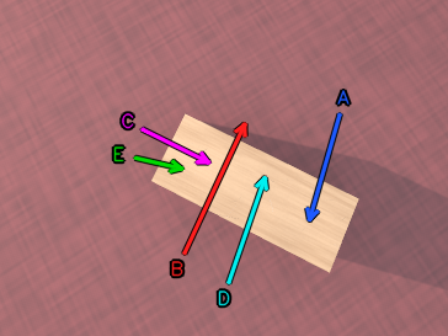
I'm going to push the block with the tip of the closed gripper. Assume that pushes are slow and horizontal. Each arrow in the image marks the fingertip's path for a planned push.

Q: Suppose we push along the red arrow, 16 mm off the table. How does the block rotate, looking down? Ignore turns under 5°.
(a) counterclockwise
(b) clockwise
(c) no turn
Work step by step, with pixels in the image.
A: The push goes from [184, 253] to [244, 124].
In the image, it goes mostly up.
The center of mass is at [254, 186].
The push's line passes left of the center of mass.
Pushing up, left of the center of mass, turns it clockwise.
Answer: b
